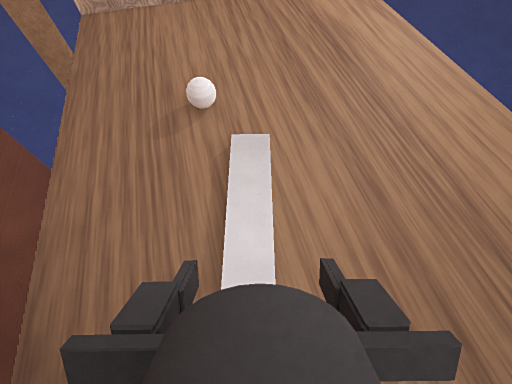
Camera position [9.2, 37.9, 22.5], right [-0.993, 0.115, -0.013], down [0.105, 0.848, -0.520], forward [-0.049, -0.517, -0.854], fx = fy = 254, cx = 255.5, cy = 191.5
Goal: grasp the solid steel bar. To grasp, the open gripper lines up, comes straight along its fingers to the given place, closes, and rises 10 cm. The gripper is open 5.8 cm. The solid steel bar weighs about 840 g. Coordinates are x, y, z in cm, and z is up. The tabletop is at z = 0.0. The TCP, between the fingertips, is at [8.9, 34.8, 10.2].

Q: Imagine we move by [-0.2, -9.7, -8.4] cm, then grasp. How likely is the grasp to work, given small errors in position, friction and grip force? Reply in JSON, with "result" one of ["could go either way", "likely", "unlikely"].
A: {"result": "could go either way"}
